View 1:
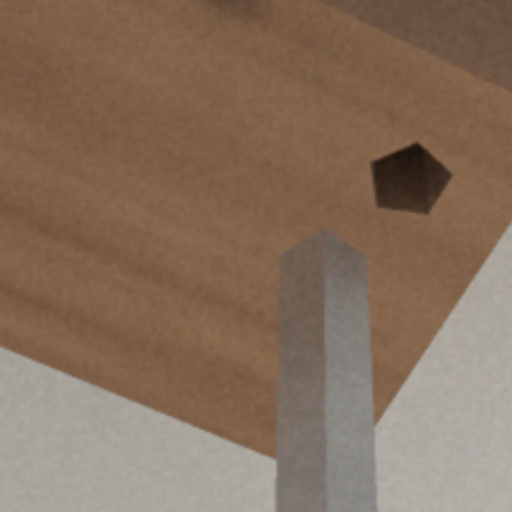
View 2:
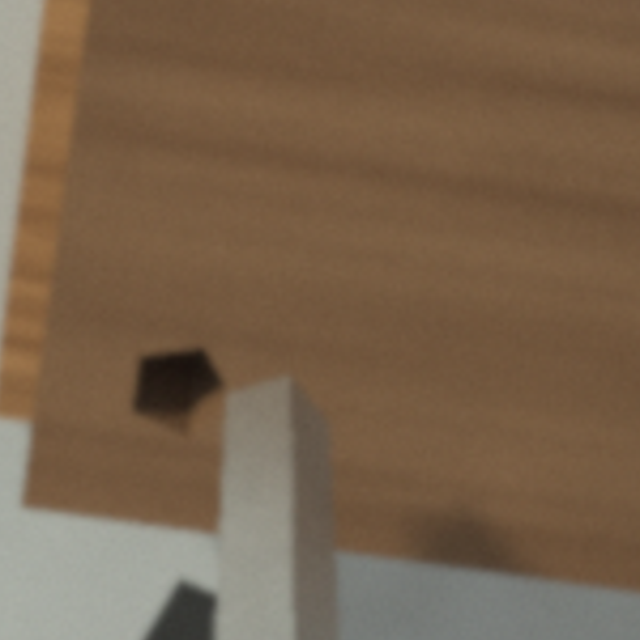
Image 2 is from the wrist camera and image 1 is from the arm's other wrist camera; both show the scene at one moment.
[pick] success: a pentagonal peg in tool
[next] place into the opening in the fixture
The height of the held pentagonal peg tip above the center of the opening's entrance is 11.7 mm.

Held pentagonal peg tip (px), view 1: [323, 266]
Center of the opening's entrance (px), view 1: [409, 180]
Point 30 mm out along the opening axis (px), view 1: [424, 378]
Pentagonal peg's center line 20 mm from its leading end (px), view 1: [324, 408]
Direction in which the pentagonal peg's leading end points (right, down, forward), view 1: [-0.01, -0.55, 0.83]
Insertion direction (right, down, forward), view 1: [-0.01, -0.55, 0.83]
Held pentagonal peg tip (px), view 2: [272, 423]
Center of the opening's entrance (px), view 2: [179, 390]
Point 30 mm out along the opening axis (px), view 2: [158, 629]
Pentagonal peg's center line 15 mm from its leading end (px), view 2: [272, 544]
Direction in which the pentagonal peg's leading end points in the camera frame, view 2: [0.00, -0.39, 0.92]
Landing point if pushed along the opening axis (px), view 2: [273, 343]
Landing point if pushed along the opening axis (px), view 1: [322, 195]
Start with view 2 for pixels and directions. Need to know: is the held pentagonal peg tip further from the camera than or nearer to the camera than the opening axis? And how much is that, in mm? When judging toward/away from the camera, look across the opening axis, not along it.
4.2 mm nearer
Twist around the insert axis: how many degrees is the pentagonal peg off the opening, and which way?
9°, counterclockwise
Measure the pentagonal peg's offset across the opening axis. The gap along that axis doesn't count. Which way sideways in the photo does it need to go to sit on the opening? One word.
left
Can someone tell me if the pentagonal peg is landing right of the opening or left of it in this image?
It's landing right of it.
